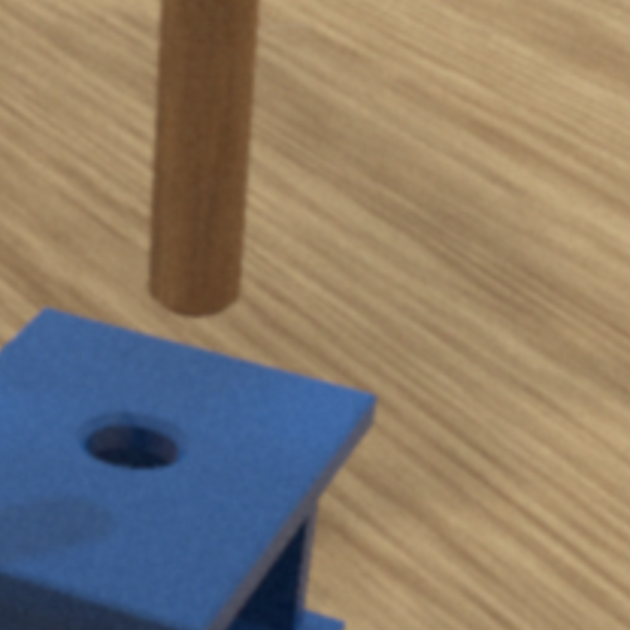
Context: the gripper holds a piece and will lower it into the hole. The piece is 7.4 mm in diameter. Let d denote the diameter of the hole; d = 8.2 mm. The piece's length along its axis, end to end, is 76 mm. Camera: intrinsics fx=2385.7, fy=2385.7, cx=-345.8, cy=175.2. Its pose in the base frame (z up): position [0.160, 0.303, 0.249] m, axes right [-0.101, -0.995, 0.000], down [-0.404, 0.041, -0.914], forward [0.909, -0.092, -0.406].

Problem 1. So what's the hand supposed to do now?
Tilt the piece's tail end 2° right and 4° away from the camera, pivoting on its tip. Shift the piece 3.9 mm left and 8.8 mm away from the camera. Then push it straight in.
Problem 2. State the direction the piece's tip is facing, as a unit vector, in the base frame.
[0.05, -0.06, -1.00]
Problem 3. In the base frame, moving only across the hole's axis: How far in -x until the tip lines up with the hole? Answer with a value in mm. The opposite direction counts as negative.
-9.6
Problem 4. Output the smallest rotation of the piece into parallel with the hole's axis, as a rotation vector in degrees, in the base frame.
[3, 3, 0]
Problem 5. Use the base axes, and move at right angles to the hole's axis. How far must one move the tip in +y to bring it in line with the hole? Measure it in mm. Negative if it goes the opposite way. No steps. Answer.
0.7
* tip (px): (193, 300)
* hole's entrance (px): (132, 440)
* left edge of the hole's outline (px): (85, 434)
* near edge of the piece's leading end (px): (191, 317)
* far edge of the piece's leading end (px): (194, 284)
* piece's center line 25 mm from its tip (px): (208, 18)
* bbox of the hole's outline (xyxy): [85, 417, 180, 464]
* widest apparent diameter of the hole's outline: 95 px
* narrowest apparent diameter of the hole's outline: 46 px
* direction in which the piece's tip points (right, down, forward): [0.05, 0.89, 0.45]
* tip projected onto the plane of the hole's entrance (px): (173, 497)
